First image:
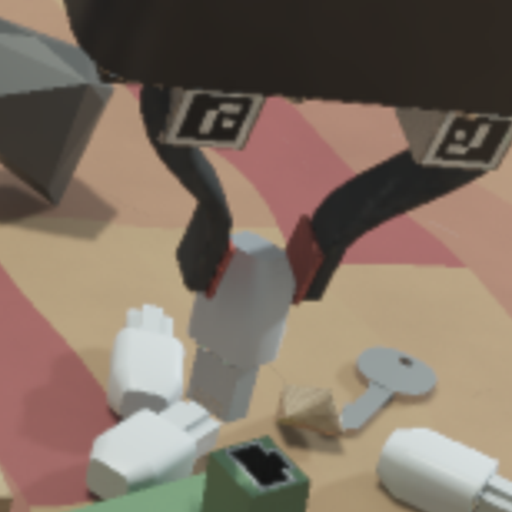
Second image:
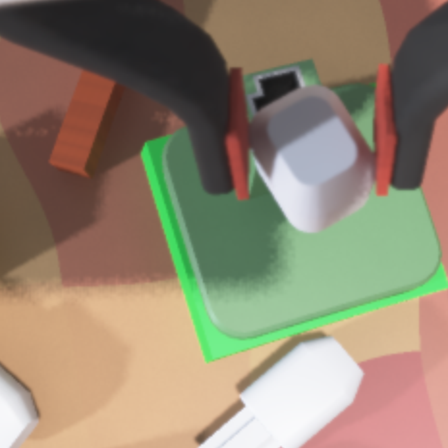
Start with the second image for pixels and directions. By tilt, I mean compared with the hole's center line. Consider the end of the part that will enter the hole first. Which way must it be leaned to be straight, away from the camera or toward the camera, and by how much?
Toward the camera, 8°

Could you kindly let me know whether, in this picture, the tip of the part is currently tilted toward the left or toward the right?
The tip is tilted toward the right.

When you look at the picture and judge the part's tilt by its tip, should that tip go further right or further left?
The tip should go further left.

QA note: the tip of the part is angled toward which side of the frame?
Right

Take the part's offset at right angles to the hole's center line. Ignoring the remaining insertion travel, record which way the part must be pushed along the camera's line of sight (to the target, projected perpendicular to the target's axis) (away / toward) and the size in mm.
Away, 14.6 mm

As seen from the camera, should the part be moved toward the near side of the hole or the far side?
far

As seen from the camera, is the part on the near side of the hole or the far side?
near

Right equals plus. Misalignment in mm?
10.0 mm

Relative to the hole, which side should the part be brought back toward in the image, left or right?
Left

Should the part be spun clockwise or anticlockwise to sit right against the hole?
clockwise
